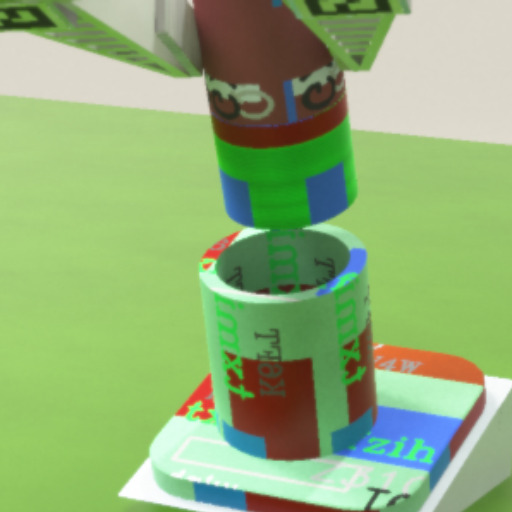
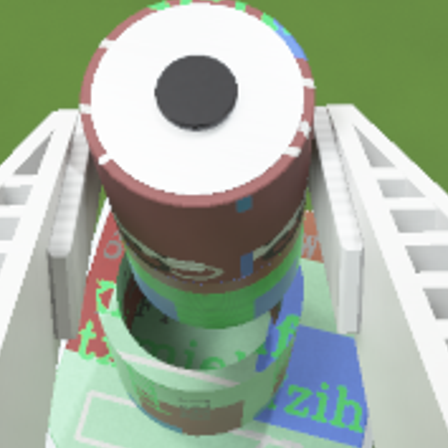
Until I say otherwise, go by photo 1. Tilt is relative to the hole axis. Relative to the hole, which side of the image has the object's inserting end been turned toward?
Right

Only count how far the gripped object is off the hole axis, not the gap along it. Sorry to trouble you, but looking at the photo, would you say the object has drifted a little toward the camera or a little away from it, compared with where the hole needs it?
away

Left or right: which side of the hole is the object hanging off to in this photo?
right
